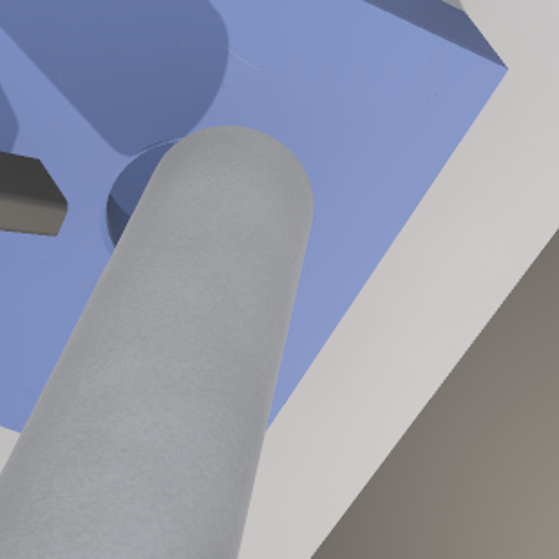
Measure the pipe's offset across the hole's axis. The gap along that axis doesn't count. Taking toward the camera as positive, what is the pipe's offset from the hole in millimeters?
8.2 mm
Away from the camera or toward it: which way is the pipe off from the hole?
toward
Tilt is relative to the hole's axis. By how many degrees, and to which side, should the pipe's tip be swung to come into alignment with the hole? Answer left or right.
13 degrees, left
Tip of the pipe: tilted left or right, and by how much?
Right by 13°
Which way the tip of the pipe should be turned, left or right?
It should be turned to the left.
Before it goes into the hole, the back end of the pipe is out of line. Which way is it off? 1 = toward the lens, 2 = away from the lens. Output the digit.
1
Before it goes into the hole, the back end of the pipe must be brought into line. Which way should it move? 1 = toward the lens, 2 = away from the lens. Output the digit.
2
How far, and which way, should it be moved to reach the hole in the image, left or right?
8.9 mm left
